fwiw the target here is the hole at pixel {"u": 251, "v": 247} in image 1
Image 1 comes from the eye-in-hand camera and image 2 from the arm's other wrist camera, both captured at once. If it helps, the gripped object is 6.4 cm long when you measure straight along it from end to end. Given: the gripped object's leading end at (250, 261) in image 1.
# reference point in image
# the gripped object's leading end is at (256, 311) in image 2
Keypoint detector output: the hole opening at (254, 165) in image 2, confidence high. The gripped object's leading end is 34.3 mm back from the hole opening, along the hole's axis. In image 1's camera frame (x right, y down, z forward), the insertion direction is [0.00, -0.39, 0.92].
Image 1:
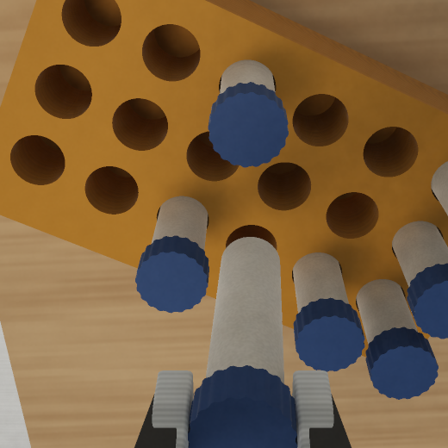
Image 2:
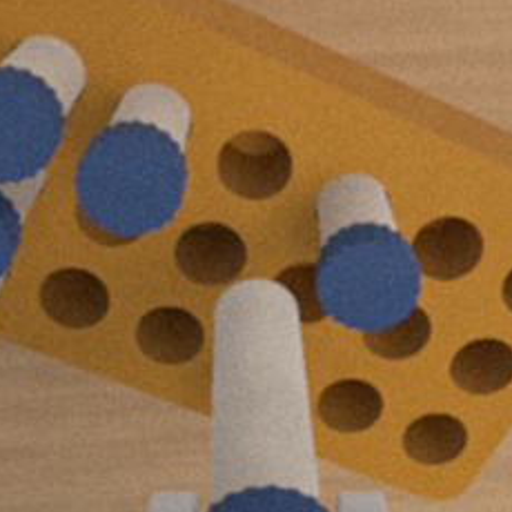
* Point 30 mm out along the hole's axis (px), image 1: (252, 302)
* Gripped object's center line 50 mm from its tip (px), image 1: (244, 388)
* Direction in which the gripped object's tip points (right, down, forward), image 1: [0.03, -0.35, 0.94]
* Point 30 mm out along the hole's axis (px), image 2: (252, 225)
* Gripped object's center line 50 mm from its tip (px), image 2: (264, 508)
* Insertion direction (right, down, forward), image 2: [0.00, -0.41, 0.91]
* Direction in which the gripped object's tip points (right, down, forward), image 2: [-0.03, -0.45, 0.89]
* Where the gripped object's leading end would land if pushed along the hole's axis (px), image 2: (257, 232)
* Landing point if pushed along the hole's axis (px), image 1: (249, 202)
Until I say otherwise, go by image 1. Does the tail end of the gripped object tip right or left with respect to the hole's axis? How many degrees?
Left, 1.9°
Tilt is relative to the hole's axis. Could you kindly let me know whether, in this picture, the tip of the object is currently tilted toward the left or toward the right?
The tip is tilted toward the right.
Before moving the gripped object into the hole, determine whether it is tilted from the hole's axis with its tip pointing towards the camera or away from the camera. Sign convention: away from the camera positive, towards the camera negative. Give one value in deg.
+2.6
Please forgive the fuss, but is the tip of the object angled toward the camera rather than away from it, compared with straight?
No
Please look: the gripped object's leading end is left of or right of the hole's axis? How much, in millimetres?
Left, 0.2 mm
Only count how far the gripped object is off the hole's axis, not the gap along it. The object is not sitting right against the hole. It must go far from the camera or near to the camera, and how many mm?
Far from the camera, by 16.3 mm.
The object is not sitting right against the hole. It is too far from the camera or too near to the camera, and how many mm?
Too near to the camera, by 16.3 mm.
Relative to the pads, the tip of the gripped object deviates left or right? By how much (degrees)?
Right, 2.0°
